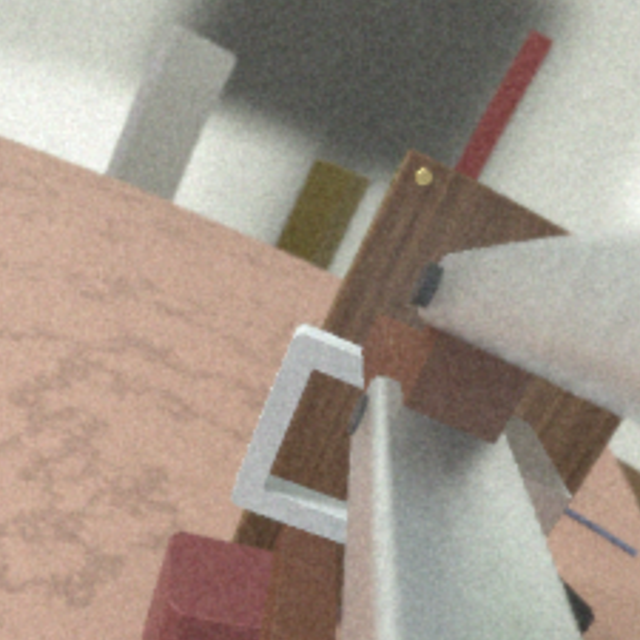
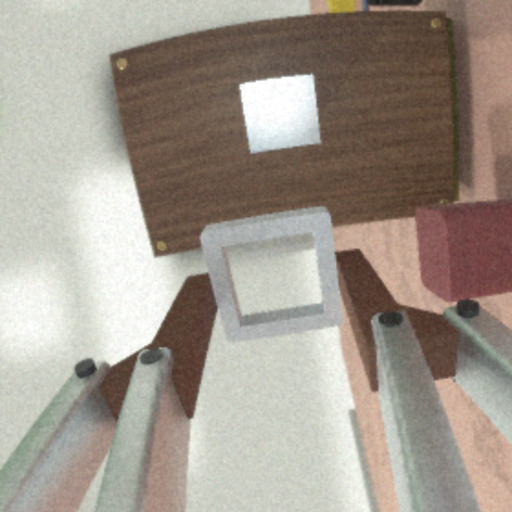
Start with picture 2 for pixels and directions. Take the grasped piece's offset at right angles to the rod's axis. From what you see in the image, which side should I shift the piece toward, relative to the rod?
The right
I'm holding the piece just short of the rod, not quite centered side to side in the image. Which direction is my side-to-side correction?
Rightward.
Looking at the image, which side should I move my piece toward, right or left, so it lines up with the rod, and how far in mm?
Right, 3.8 mm
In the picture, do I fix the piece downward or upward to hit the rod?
Fix it upward in the picture.
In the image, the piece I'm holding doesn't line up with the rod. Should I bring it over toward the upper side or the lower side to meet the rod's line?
upper
